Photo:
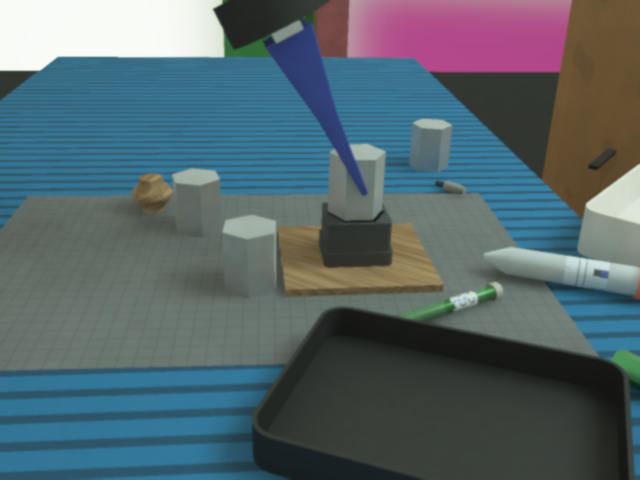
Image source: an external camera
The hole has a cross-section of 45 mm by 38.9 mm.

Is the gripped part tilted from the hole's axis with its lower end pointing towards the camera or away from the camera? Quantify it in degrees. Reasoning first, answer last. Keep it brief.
If it were straight, the gripped part would be seen about 67° from end-on
It's seen about 67° from end-on
Its top leans 67 - 67 = 0°
Answer: 0°
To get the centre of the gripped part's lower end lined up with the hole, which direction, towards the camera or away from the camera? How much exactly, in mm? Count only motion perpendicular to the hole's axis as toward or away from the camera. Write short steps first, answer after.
Lower end at [355, 210], hole at [356, 212]
Gap along the axis ≈ 1.4 mm
Pushed straight in, it lands at [354, 212]
Its miss has a component of 0.1 px towards the camera
Scale that way ≈ 0.51 px/mm
Offset = 0.1 / 0.51 = 0.2 mm
Answer: 0.2 mm away
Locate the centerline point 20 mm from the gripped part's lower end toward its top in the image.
[356, 186]
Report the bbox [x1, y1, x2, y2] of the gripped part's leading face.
[329, 201, 380, 220]
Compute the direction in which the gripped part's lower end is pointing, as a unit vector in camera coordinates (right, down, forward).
[-0.02, 0.90, 0.43]
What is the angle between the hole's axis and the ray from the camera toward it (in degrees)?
67
